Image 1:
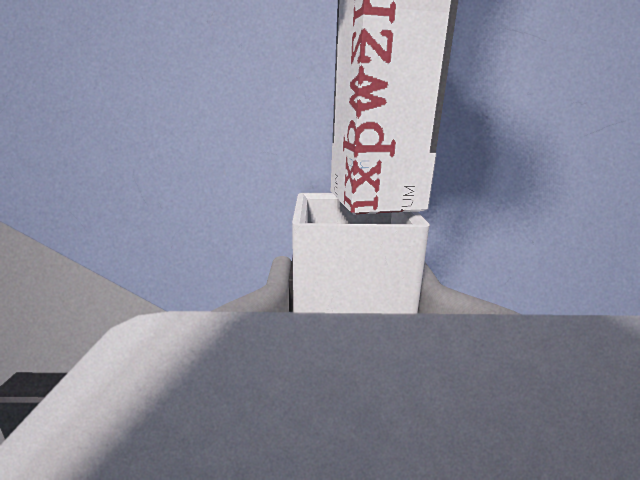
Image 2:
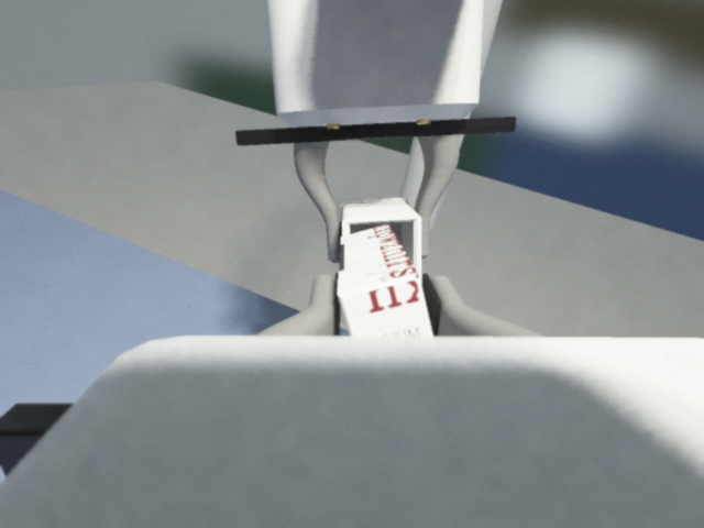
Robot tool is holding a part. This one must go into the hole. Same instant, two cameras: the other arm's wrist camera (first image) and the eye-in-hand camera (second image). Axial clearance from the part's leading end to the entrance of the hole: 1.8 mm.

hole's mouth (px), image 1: (354, 207)
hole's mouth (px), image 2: (382, 254)
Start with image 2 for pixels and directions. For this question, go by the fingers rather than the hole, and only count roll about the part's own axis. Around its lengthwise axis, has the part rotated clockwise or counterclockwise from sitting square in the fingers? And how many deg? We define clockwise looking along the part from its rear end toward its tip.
counterclockwise, 16 degrees
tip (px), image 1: (375, 202)
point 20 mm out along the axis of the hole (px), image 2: (388, 270)
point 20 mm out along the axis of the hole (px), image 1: (359, 128)
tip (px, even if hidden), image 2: (370, 253)
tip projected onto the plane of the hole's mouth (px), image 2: (370, 251)
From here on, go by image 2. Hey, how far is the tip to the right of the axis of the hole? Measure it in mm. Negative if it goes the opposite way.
-4
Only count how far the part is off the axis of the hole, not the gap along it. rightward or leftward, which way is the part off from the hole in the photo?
leftward
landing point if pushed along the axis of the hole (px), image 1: (374, 209)
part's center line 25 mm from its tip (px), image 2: (375, 271)
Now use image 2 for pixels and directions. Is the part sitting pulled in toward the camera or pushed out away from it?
Pulled in toward the camera, 3 mm.
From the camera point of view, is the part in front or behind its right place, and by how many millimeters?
In front, 3 mm
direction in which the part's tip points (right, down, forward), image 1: [-0.02, 0.92, 0.38]
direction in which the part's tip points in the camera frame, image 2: [-0.01, -0.27, 0.96]
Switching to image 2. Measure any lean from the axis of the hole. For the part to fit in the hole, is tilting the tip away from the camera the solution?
No
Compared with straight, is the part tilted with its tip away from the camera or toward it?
It's tilted with its tip away from the camera.
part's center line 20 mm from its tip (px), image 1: (382, 121)
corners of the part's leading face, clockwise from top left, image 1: (333, 194), (393, 192), (422, 211), (353, 214)
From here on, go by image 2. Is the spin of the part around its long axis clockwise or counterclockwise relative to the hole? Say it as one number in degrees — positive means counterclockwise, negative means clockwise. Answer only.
12
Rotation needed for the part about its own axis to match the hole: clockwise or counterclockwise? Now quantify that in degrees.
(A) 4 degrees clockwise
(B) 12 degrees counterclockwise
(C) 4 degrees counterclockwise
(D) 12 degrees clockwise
D
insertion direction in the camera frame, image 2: [-0.02, -0.30, 0.95]
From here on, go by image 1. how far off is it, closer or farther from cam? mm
closer, 1 mm
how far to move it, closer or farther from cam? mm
farther, 1 mm
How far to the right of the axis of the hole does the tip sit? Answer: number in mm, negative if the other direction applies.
5
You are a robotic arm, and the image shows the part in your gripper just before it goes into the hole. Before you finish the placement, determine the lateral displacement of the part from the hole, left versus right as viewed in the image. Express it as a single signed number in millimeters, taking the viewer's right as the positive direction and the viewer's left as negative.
+5 mm
